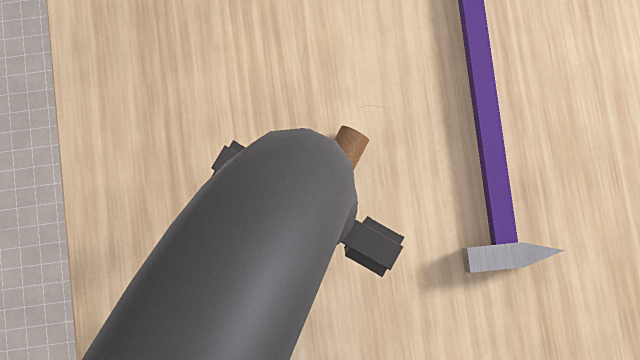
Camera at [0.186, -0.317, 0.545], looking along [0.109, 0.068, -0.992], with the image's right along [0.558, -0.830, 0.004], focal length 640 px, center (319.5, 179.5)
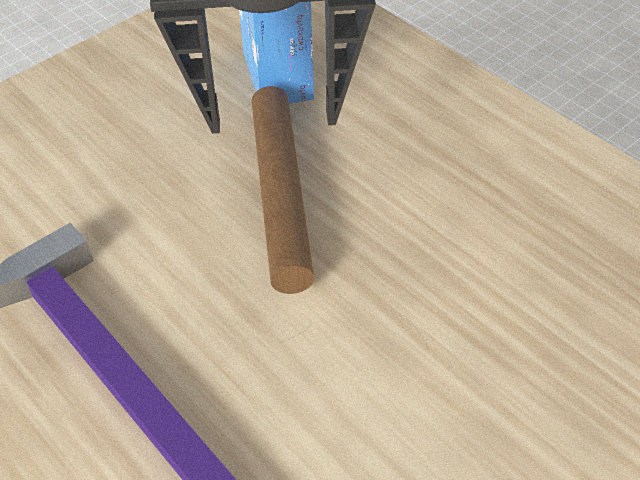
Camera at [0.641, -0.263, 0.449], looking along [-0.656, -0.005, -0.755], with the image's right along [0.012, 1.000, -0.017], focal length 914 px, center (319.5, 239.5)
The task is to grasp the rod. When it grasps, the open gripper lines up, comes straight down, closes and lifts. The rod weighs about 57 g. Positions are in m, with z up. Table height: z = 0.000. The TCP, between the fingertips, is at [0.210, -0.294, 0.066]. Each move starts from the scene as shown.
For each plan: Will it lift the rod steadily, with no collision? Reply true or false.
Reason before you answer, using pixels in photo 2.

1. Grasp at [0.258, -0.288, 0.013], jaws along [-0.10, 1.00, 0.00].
Open fingertips: [233, 241] and [338, 231]
Their height above the table: 0.013 m
Way in: clear.
The fingers overlap it by 0.014 m from their tips.
Width at the pads: 0.026 m
Once gripped, the pads press on it head-on.
Weight: about 57 g
Center of mass: [280, 182], 0.048 m horizontally from the middle of where it's gripped
The pads can hold that.
Answer: true

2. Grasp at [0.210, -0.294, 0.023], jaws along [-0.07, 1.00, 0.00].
Open fingertips: [226, 175] and [327, 167]
Their height above the table: 0.023 m
Way in: clear.
The fingers overlap it by 0.003 m from their tips.
They meet a corner or a slope.
That's too steep for friction to hold.
Answer: false

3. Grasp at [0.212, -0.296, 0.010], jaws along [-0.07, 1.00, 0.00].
Open fingertips: [224, 192] and [324, 184]
Their height above the table: 0.010 m
Way in: clear.
The fingers overlap it by 0.017 m from their tips.
Width at the pads: 0.026 m
Once gripped, the pads press on it head-on.
Weight: about 57 g
Center of mass: [280, 182], 0.002 m horizontally from the middle of where it's gripped
The pads can hold that.
Answer: true
